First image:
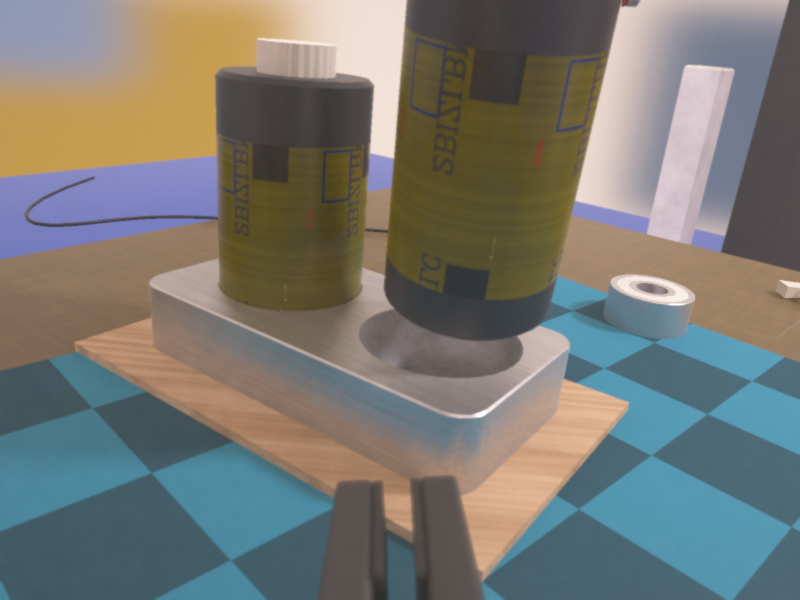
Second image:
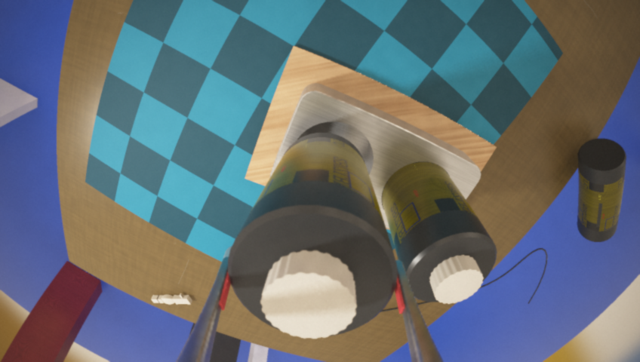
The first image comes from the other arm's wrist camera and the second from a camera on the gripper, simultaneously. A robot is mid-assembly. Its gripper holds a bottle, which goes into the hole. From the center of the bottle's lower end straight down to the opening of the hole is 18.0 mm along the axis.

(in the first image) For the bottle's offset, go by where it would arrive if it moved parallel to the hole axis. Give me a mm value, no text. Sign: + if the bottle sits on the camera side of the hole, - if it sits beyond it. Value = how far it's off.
-2
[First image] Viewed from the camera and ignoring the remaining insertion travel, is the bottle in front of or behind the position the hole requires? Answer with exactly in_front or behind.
behind
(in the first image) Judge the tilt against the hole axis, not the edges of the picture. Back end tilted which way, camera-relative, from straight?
Toward the camera.
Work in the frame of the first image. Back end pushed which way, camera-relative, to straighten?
Away from the camera.
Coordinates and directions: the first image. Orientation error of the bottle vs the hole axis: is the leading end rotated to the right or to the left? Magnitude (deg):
left, 1.2 deg
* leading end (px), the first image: (465,296)
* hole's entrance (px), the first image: (440,338)
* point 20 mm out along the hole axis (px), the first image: (446,290)
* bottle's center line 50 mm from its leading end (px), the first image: (485,171)
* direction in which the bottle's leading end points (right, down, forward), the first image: [-0.08, 0.85, 0.52]
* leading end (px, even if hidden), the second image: (322,174)
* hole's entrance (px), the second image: (332,161)
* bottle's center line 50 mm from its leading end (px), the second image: (319,204)
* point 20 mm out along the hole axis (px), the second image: (333,173)
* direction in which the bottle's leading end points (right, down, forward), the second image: [0.06, -0.36, 0.93]
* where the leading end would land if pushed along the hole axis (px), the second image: (322,163)
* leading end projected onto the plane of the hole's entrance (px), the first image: (460,338)
